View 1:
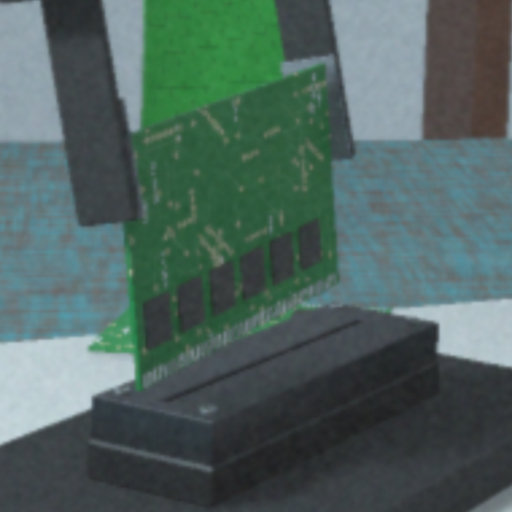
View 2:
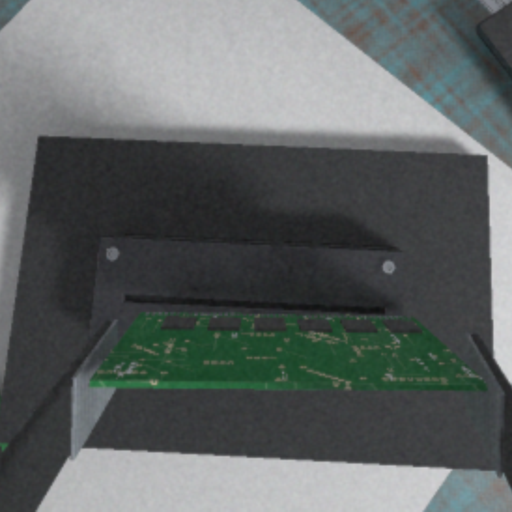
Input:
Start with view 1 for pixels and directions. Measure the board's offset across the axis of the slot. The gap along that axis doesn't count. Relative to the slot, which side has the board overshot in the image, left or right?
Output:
Left
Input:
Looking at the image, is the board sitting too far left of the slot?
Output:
Yes
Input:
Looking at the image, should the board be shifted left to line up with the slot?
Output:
No
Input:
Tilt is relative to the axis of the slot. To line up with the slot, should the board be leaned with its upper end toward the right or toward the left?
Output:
Its upper end should be leaned toward the right.
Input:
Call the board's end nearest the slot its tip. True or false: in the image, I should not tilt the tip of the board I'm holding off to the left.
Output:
False
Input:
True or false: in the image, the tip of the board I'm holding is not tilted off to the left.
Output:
True
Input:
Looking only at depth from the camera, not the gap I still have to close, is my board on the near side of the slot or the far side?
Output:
It's on the near side.
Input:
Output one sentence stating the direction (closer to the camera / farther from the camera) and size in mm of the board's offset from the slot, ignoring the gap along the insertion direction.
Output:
The board is 6.6 mm closer to the camera.
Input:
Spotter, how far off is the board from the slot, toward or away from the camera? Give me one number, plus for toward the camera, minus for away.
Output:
+6.6 mm
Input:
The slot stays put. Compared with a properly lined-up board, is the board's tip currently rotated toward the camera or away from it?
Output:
The tip is rotated 2° away from the camera.
